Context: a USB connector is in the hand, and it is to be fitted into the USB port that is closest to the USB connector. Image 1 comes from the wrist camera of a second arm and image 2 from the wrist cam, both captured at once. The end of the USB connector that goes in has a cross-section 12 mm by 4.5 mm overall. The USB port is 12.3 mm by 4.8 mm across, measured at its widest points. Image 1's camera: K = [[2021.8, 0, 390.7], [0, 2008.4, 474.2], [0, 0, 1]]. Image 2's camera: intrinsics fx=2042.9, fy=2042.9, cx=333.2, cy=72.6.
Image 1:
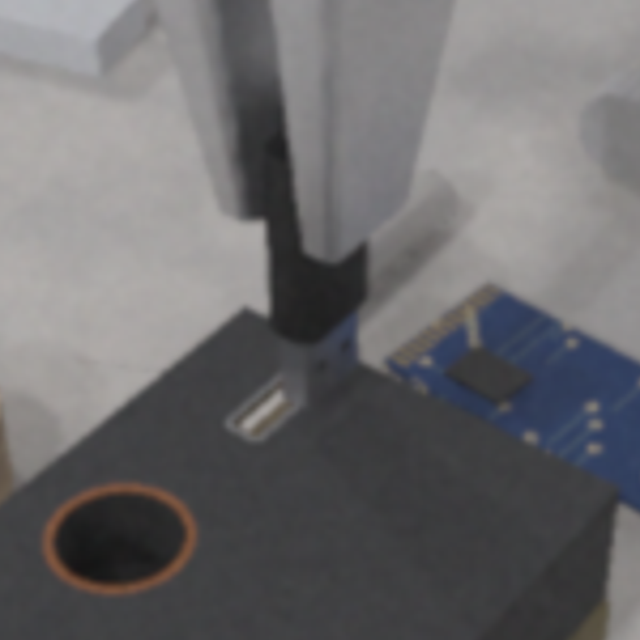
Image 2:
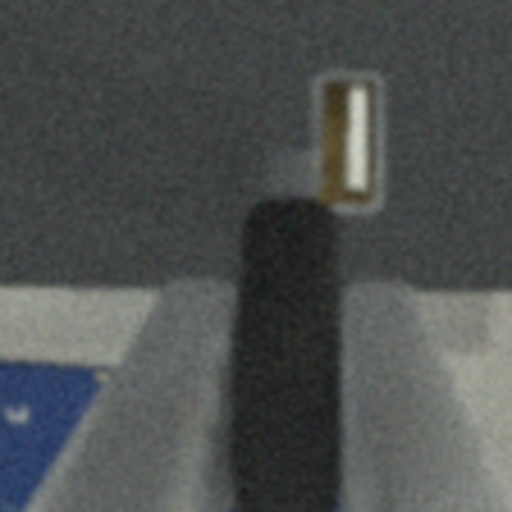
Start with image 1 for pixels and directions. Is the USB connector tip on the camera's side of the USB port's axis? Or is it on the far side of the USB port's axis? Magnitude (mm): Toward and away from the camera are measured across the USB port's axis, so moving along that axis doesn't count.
far side, 0.9 mm
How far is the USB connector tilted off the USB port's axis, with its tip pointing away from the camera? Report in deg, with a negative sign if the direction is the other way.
0.0
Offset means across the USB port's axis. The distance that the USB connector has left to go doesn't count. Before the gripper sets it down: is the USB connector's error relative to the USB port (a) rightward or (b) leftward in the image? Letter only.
a
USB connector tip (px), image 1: [320, 380]
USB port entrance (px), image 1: [271, 406]
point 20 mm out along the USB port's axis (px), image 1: [266, 293]
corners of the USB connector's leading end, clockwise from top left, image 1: [280, 397], [334, 351], [360, 364], [306, 411]
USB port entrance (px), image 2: [348, 143]
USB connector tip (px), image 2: [294, 211]
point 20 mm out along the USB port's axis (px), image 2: [350, 243]
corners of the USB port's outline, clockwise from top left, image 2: [322, 79], [376, 80], [373, 205], [320, 205]
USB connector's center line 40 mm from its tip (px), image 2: [284, 457]
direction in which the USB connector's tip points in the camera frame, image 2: [0.00, -0.37, 0.93]
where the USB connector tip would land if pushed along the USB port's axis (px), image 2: [294, 193]
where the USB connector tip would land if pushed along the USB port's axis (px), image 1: [321, 400]
